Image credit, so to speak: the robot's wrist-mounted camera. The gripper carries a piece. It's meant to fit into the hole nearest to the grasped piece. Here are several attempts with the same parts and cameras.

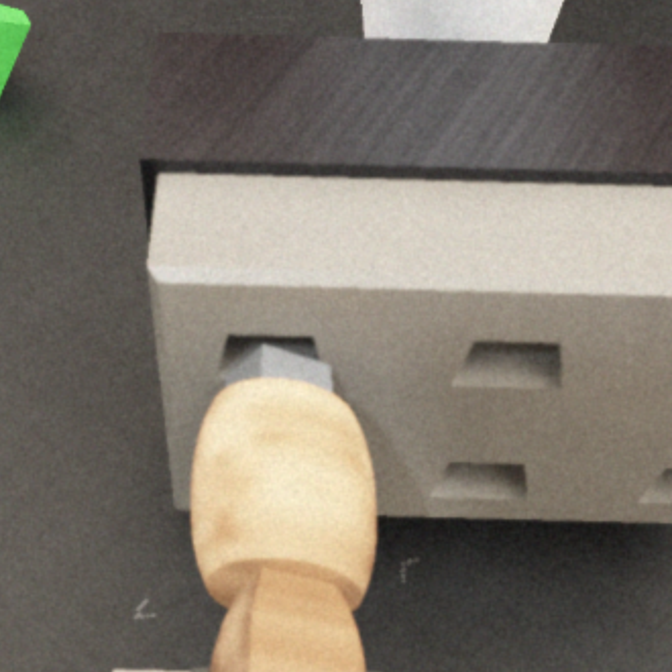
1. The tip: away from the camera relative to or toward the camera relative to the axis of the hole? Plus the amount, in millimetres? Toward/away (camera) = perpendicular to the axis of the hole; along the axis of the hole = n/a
away, 1.1 mm
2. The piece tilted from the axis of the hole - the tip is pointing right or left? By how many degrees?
left, 2 degrees
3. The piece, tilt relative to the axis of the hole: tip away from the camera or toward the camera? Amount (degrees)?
0 degrees
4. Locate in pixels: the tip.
(284, 370)

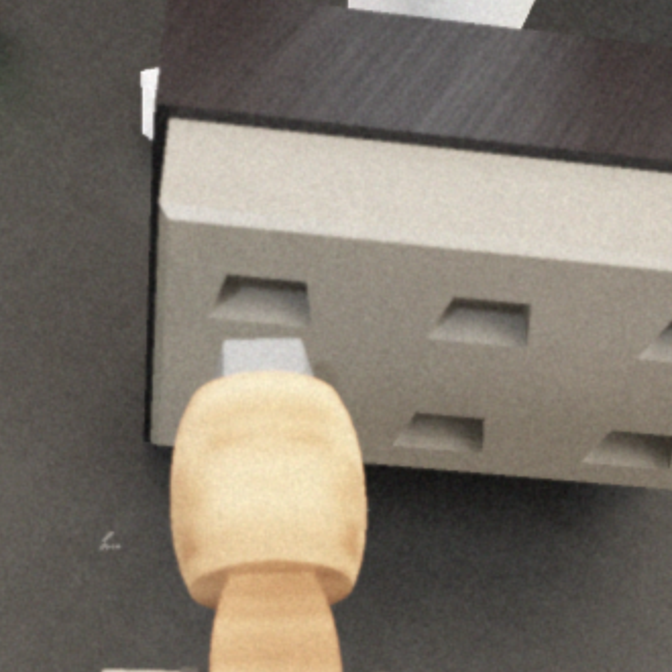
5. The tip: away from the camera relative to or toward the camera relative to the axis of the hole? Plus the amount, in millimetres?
toward, 5.7 mm
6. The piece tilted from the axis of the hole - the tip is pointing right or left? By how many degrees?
left, 4 degrees
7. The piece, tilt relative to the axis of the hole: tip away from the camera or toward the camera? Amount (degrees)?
toward, 3 degrees
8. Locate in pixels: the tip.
(262, 356)

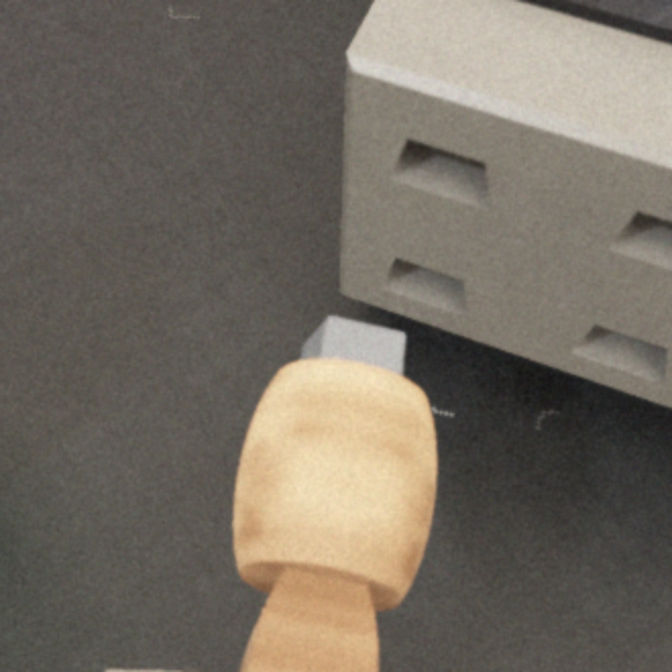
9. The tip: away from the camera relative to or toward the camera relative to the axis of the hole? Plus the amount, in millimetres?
toward, 1.8 mm
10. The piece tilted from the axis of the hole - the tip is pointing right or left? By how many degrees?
left, 14 degrees
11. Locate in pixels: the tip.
(360, 338)
